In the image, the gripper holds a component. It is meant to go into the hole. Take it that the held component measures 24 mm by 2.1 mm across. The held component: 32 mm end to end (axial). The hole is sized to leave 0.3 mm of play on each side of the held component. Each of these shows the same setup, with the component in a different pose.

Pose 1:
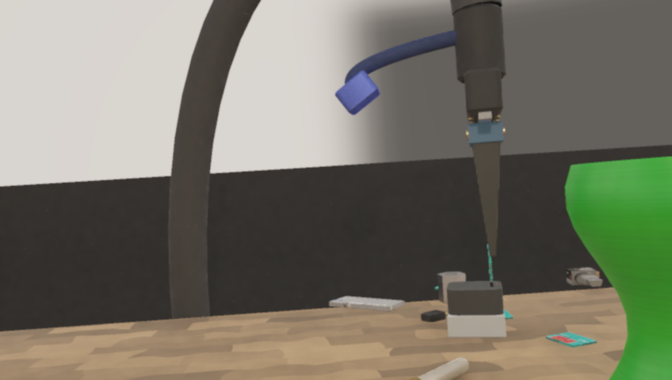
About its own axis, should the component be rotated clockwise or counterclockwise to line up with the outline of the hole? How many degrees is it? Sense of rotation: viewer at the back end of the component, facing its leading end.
0°
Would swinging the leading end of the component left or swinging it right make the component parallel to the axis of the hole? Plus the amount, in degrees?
0°
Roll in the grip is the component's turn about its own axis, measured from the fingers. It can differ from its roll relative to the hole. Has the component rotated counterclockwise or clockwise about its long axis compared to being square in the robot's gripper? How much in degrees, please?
0°
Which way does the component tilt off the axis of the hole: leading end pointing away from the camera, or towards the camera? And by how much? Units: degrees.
0°
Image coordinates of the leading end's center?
(491, 278)
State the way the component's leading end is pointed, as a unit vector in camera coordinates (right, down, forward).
[0.06, 1.00, 0.00]
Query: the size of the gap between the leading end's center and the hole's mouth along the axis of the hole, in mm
5.1 mm

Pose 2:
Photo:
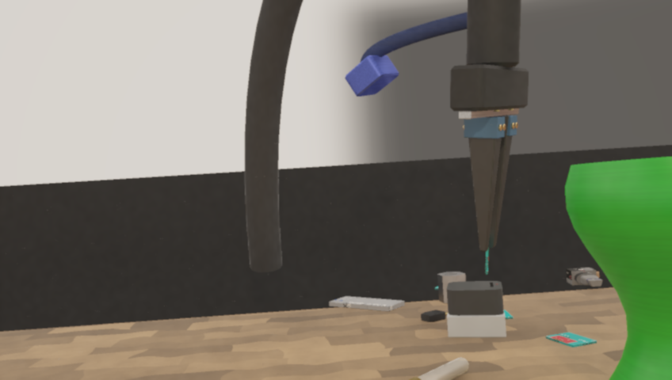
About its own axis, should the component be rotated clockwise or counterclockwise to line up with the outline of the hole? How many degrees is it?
counterclockwise, 2°
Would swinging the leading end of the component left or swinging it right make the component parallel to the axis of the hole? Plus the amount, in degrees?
right, 5°
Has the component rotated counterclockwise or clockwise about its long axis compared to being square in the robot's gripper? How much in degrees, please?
counterclockwise, 20°
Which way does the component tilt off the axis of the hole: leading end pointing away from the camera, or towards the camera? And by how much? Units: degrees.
away, 8°
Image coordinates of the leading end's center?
(486, 270)
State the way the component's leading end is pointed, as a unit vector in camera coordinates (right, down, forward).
[0.02, 0.99, 0.16]
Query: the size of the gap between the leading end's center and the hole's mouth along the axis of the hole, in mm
12.8 mm
